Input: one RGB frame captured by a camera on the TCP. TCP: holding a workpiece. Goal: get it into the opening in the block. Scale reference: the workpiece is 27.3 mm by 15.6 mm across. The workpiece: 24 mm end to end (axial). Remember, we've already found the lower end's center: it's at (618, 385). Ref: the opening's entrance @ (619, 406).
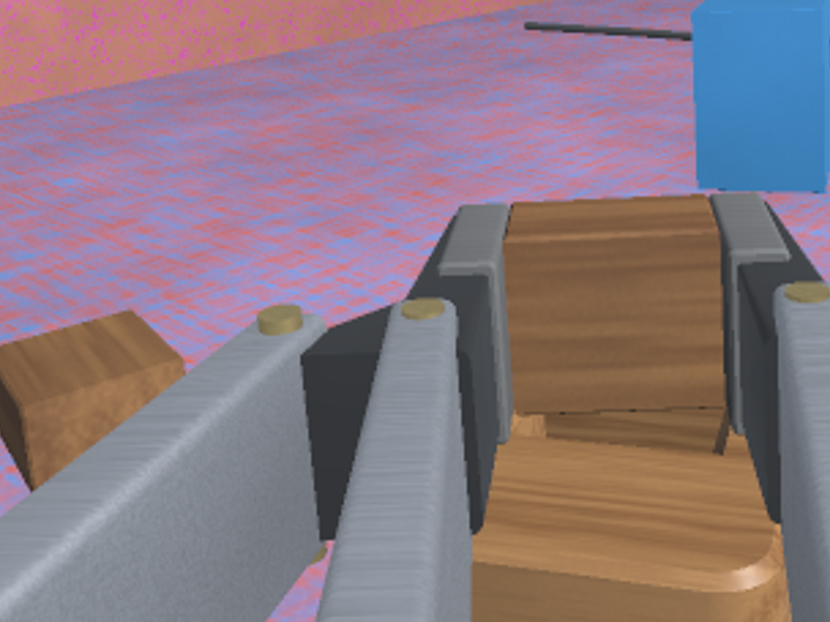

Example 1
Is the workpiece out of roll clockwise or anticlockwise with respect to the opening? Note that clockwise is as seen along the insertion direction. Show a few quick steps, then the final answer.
Across its lower end, its midline runs from (521, 389) to (715, 381)
Matched to the opening, that would run from (526, 378) to (714, 393)
So it's rolled about 15° anticlockwise
Answer: Anticlockwise
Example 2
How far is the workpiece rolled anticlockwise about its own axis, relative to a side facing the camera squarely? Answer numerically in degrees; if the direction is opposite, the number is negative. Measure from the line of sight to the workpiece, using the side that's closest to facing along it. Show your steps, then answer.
Across its lower end, its midline runs from (521, 389) to (715, 381)
Square to the camera, that would run from (521, 389) to (715, 381)
So it's rolled about 0°
Answer: 0
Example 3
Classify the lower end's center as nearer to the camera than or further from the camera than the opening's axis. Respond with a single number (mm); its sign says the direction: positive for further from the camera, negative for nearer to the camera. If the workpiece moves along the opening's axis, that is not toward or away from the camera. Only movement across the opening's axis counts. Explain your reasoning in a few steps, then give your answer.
Lower end at (618, 385), opening at (619, 406)
Gap along the axis ≈ 5.7 mm
Pushed straight in, it lands at (620, 424)
Its miss has a component of 18.0 px nearer to the camera
Scale that way ≈ 3.52 px/mm
Offset = 18.0 / 3.52 = 5.1 mm
Answer: -5.1
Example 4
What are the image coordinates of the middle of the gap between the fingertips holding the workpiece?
(612, 278)
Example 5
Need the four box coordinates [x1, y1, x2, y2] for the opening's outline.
[506, 372, 727, 445]
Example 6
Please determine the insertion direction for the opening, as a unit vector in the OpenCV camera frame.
[0.06, 0.98, 0.19]
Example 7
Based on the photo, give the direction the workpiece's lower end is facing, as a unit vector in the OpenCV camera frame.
[0.06, 0.98, 0.19]
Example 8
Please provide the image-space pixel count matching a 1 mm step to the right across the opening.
7.1
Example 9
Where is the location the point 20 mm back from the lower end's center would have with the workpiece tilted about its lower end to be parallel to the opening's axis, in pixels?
(611, 246)
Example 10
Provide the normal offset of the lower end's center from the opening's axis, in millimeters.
5.1 mm
